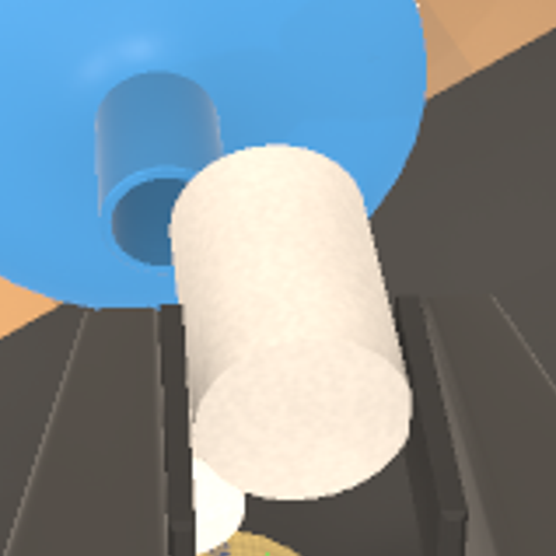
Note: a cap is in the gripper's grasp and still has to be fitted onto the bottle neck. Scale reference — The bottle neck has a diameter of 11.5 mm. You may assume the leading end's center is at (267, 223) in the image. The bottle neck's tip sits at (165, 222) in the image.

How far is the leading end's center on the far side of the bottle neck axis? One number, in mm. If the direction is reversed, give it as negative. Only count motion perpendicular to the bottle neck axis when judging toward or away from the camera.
-3
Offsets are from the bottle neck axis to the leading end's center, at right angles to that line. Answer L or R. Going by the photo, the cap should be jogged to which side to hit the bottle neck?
L
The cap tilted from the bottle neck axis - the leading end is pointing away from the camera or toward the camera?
toward
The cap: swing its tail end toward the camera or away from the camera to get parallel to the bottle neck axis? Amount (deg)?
toward, 3°
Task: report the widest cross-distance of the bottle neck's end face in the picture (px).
132 px
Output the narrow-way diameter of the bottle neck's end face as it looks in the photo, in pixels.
107 px
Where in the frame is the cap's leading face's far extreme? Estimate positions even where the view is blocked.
(274, 297)
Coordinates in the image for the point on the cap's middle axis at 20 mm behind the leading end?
(297, 384)
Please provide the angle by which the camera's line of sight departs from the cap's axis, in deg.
39°
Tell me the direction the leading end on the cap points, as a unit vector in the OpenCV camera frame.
[-0.11, -0.64, 0.76]
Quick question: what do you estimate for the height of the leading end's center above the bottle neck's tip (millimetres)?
7 mm
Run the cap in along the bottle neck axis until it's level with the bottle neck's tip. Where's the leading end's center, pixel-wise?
(260, 179)
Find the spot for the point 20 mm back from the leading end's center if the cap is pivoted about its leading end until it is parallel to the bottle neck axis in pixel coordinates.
(291, 376)
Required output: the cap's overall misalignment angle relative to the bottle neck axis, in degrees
3°
